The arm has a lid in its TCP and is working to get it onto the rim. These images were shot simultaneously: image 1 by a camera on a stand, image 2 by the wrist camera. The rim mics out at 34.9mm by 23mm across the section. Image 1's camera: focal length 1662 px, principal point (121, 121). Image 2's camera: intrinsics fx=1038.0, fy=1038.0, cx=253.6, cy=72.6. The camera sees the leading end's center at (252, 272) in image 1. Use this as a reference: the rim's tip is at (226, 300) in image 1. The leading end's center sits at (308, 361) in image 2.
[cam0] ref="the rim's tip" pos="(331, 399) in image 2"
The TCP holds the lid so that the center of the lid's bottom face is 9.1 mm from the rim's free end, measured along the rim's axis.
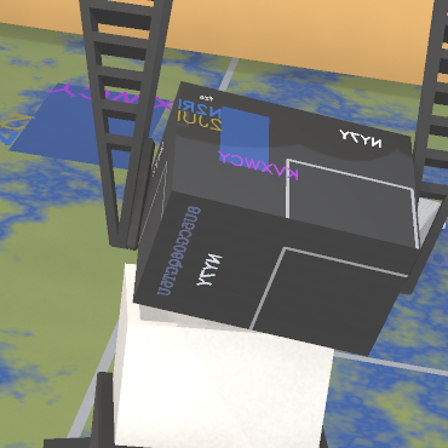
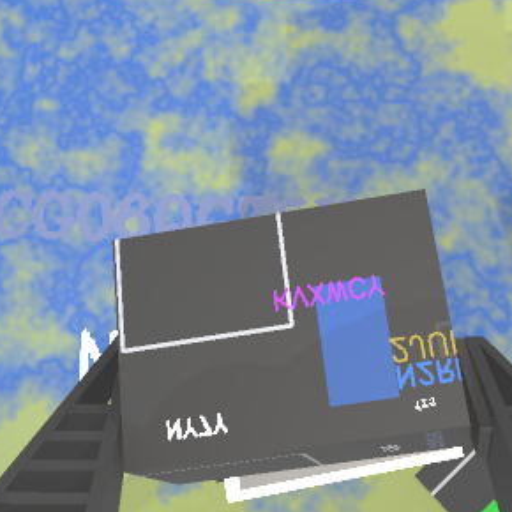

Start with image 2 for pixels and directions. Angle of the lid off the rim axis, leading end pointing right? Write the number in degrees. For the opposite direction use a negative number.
+11

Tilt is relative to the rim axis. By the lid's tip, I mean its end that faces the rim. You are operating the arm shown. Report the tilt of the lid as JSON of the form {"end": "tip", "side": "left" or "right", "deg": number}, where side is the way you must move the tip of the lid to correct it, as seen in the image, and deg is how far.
{"end": "tip", "side": "left", "deg": 11}

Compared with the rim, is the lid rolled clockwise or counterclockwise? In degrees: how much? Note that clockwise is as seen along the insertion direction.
3 degrees clockwise

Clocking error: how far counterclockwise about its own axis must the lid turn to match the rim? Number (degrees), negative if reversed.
+3

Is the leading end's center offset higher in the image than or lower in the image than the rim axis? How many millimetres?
6.8 mm higher

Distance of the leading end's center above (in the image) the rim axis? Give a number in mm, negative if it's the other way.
+6.8

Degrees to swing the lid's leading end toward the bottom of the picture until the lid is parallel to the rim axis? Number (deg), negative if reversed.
-17

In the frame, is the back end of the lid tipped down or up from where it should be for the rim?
up

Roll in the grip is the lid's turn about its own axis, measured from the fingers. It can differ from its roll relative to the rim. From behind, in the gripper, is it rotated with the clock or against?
against

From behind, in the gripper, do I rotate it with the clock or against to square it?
with

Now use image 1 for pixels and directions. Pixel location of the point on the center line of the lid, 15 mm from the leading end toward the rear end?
(278, 207)

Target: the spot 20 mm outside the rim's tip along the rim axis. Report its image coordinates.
(240, 193)

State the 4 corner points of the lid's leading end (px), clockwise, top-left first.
(143, 191), (361, 243), (367, 358), (132, 304)

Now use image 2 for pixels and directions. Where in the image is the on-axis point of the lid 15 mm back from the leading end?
(292, 341)

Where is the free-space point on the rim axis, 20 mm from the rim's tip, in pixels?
(344, 428)

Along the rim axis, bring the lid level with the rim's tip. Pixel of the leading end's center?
(304, 352)

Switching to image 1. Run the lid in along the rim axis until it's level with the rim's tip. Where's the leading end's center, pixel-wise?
(245, 320)
